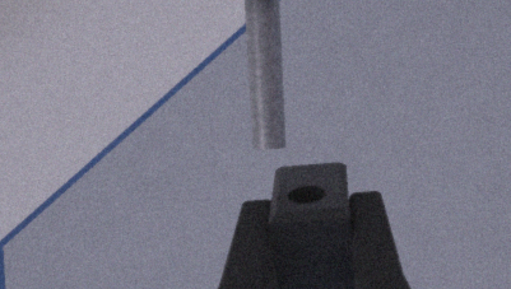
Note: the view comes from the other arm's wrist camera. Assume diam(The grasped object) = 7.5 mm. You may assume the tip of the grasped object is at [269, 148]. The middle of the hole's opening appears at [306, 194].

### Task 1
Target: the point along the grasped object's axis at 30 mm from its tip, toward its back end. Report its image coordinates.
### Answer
[262, 6]
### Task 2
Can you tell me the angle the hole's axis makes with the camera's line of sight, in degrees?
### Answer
63°
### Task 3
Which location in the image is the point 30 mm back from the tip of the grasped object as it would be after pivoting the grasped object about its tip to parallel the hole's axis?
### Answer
[249, 8]
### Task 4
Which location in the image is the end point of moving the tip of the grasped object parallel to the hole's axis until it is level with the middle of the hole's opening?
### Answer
[273, 179]
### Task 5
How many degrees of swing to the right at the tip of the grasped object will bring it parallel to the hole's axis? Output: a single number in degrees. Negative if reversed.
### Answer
5
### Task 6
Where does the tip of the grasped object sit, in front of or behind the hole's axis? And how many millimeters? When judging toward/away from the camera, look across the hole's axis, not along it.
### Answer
behind, 9.6 mm
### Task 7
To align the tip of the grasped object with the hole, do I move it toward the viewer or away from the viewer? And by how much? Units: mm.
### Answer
toward, 9.6 mm
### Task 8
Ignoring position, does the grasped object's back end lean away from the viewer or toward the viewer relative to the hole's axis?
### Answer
away
